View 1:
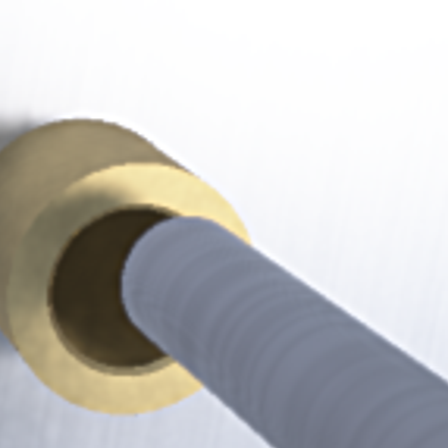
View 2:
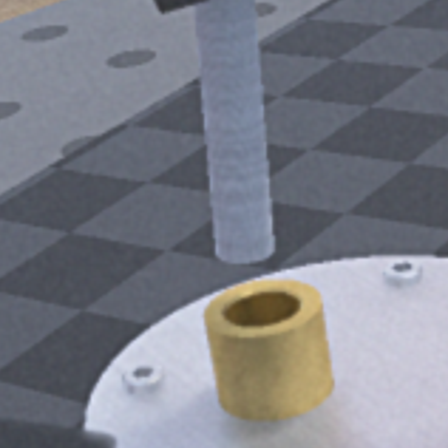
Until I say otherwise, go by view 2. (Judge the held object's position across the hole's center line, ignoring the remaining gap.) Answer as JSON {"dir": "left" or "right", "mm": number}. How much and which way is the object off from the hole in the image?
{"dir": "left", "mm": 1.2}
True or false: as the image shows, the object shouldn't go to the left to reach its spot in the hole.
True
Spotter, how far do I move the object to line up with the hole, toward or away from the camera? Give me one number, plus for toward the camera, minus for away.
+2.9 mm
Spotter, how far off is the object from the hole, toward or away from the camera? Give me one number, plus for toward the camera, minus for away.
-2.9 mm
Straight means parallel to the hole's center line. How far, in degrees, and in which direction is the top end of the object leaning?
4° to the right
